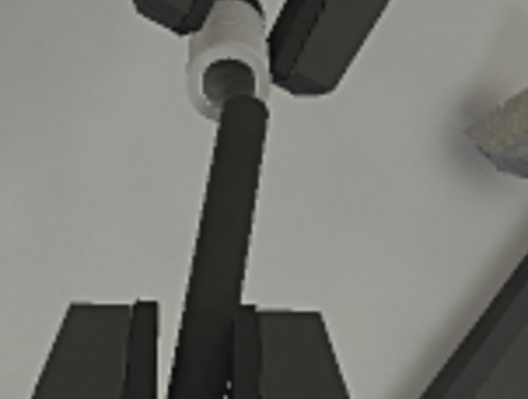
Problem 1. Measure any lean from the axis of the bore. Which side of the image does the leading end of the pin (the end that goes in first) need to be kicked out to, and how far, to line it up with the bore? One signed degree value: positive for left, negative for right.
8°
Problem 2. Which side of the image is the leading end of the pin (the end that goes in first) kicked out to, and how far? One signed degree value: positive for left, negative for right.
-8°
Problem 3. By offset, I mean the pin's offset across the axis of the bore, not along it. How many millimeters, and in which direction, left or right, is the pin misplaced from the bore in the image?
2 mm, right
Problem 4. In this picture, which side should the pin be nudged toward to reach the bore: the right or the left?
It should be nudged toward the left.
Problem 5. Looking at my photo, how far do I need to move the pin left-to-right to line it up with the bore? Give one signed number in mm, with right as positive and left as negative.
-2 mm
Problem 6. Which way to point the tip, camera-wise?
Away from the camera.
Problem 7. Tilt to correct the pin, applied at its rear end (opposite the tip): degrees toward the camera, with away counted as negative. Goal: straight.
19°
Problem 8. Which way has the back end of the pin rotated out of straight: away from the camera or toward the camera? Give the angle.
Away from the camera, 19°
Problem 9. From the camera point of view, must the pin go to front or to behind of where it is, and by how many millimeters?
To front, 3 mm
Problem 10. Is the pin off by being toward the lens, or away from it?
Away from the lens, 3 mm.
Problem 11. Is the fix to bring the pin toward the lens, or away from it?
Toward the lens, 3 mm.
